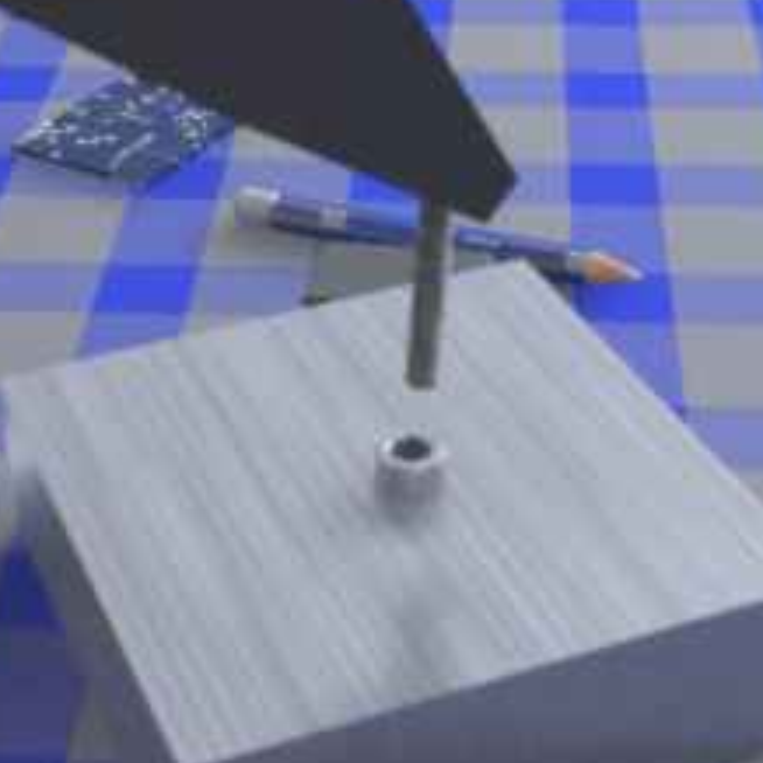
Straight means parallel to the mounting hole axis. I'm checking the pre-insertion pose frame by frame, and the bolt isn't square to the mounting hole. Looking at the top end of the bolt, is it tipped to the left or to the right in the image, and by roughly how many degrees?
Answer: To the right, about 4°
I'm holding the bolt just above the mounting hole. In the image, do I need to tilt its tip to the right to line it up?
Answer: Yes
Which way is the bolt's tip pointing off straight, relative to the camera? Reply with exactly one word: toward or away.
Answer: toward
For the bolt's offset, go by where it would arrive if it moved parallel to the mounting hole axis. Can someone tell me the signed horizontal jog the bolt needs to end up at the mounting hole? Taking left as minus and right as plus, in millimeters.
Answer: -1.6 mm
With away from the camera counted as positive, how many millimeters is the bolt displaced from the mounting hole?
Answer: -2.3 mm
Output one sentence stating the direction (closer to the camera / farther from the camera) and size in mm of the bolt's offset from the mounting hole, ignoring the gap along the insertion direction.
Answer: The bolt is 2.3 mm closer to the camera.
